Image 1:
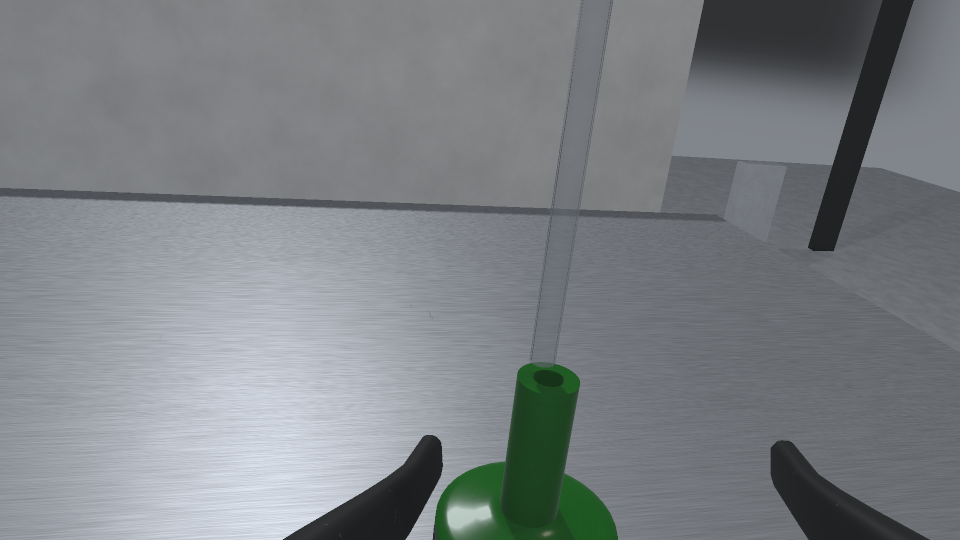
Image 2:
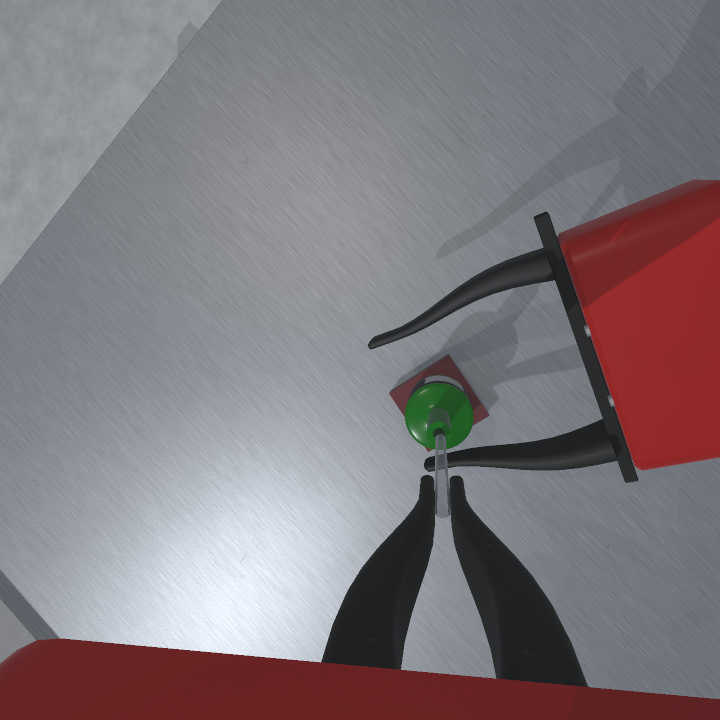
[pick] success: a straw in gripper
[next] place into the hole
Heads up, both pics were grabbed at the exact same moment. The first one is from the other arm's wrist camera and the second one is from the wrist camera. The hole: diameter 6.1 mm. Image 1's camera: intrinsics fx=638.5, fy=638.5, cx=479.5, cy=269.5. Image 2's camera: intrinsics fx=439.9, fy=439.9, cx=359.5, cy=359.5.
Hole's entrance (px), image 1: (548, 378)
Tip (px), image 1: (542, 360)
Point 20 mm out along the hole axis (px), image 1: (563, 281)
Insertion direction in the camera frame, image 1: [-0.10, 0.93, 0.37]
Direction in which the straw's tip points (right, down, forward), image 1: [-0.10, 0.93, 0.37]
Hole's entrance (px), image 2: (439, 434)
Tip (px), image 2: (440, 439)
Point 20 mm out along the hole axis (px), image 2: (439, 446)
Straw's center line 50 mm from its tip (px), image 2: (441, 477)
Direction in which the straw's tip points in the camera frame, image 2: [0.17, -0.11, 0.98]
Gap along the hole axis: 3.5 mm
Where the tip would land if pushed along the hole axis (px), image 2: (440, 437)
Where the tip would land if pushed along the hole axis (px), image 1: (540, 376)
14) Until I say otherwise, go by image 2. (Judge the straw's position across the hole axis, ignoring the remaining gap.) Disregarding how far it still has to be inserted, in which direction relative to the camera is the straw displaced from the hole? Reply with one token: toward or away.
away
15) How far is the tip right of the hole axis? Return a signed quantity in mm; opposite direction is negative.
0.6
